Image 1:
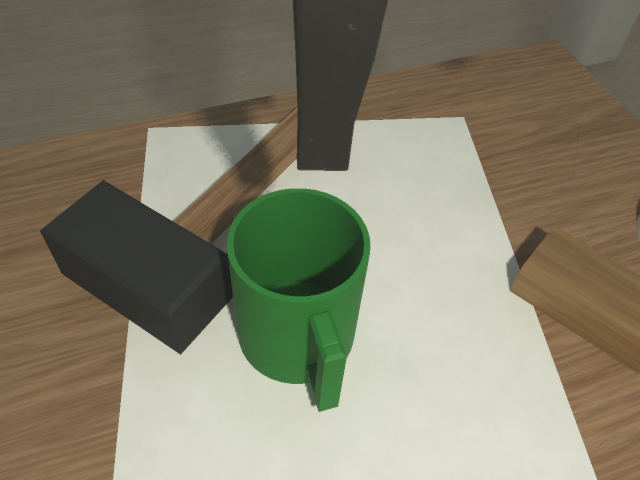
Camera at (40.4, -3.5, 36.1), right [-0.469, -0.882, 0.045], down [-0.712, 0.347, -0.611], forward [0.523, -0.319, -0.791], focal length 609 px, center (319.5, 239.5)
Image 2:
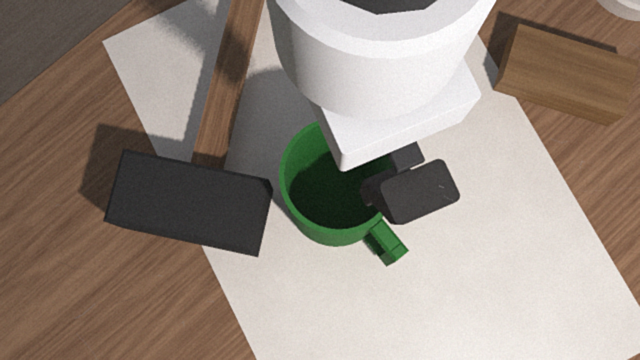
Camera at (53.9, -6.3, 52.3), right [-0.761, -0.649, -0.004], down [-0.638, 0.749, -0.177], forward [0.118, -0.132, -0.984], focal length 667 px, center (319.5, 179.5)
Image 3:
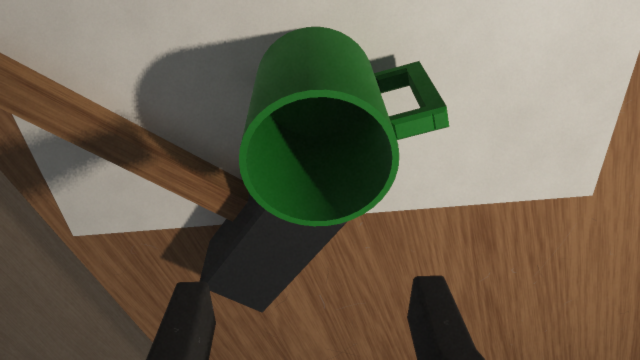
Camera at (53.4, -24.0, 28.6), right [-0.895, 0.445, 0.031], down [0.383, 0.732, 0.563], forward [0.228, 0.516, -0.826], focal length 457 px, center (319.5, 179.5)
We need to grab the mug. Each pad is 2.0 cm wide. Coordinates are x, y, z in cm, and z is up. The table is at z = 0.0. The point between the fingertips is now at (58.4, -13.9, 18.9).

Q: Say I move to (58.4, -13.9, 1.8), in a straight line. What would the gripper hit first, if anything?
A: The mug

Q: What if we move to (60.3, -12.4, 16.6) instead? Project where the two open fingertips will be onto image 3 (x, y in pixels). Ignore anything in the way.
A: (202, 296) and (364, 291)

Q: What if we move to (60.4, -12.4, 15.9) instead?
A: (203, 283) and (360, 279)
